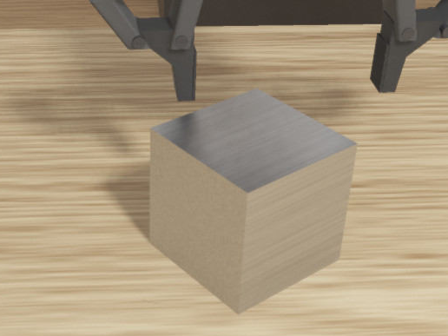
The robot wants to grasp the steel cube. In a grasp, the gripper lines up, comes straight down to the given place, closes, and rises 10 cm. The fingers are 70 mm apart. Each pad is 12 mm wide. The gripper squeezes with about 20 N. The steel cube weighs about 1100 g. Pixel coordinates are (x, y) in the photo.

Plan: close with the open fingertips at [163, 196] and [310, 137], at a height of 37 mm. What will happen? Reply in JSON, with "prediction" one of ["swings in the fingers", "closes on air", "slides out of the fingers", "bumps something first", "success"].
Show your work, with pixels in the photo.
Way in: clear.
The fingers overlap it by 15 mm from their tips.
Width at the pads: 51 mm
Once gripped, the pads press on it head-on.
Weight: about 1100 g
Center of mass: [247, 196], 5 mm horizontally from the middle of where it's gripped
The pads can hold that.
Answer: {"prediction": "success"}
